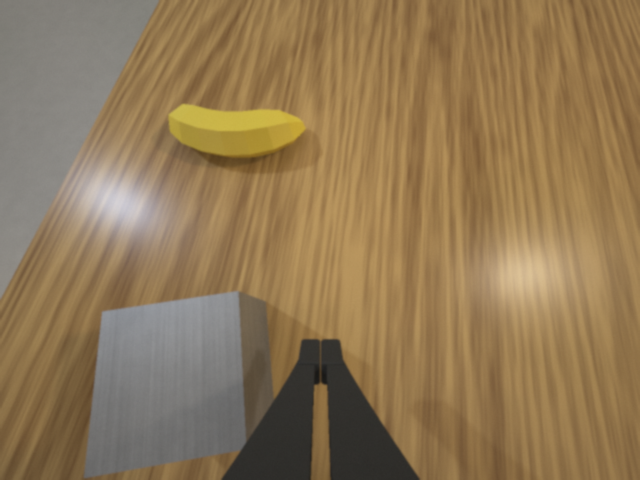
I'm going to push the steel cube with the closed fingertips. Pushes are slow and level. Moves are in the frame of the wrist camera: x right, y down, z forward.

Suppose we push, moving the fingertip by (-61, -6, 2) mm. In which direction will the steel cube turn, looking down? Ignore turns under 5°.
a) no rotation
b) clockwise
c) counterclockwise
c

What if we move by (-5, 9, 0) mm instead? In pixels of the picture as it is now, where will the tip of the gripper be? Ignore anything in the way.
(310, 369)

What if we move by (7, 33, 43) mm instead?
(331, 371)

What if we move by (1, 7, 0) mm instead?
(323, 363)
